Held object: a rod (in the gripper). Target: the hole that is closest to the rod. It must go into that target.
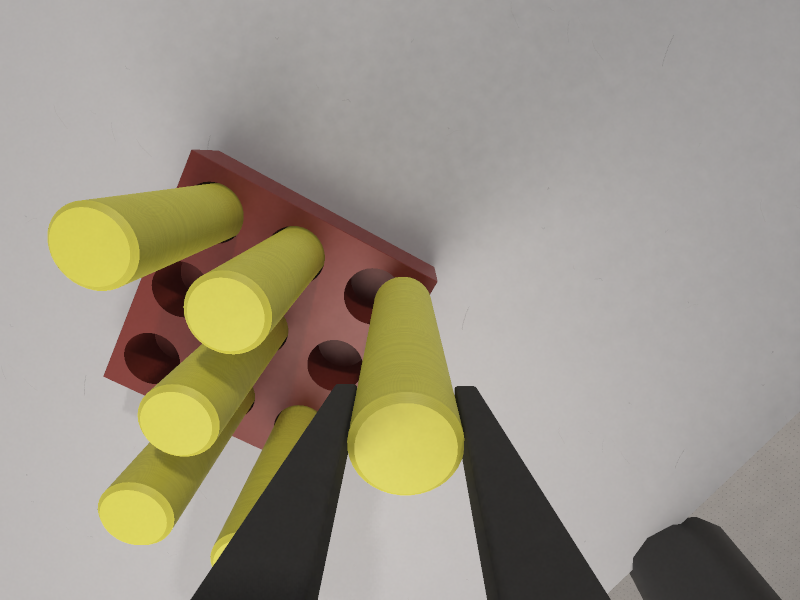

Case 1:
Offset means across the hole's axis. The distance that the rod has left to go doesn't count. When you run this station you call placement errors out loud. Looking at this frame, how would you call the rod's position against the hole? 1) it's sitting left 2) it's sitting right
2
